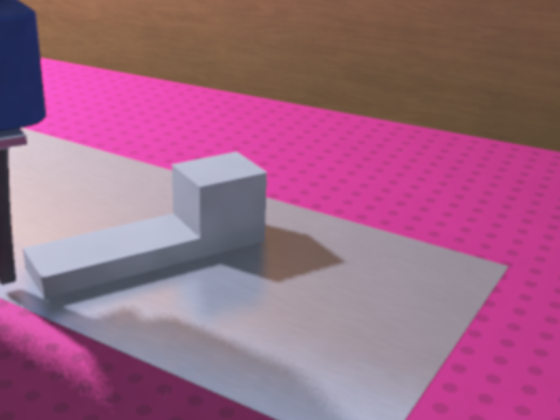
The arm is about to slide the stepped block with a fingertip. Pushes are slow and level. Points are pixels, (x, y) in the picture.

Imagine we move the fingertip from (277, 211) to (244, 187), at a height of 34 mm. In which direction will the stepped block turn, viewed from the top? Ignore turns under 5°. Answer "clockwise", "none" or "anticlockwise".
anticlockwise

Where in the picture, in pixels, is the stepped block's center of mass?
(180, 221)
